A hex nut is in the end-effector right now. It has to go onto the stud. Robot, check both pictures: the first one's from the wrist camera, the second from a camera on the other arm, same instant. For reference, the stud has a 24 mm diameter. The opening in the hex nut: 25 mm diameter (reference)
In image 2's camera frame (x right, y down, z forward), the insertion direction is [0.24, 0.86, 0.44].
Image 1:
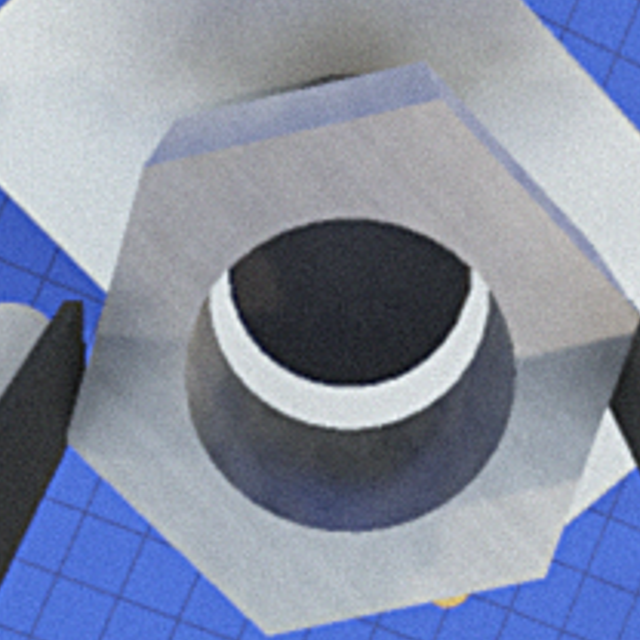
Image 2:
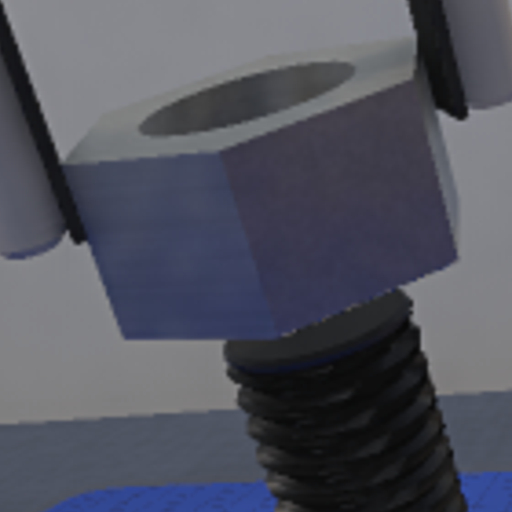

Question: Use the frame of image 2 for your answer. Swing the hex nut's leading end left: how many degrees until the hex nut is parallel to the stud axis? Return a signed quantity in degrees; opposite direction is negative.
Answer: 0
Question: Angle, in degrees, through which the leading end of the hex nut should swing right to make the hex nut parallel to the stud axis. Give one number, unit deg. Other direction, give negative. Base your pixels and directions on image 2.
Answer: 0
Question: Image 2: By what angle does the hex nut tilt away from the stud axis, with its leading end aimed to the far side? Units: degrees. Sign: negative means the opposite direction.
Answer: 0
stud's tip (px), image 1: (349, 275)
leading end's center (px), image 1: (349, 297)
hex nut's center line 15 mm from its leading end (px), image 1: (350, 354)
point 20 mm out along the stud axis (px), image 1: (349, 347)
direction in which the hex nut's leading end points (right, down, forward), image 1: [0.00, -0.21, 0.98]
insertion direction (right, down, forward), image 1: [0.00, -0.21, 0.98]
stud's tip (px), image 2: (314, 318)
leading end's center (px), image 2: (299, 268)
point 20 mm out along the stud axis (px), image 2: (264, 156)
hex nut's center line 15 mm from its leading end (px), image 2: (261, 144)
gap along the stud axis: 6.5 mm
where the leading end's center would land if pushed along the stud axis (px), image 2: (314, 319)
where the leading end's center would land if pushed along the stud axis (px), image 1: (349, 276)
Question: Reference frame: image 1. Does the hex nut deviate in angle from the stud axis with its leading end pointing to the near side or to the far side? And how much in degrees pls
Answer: 0°
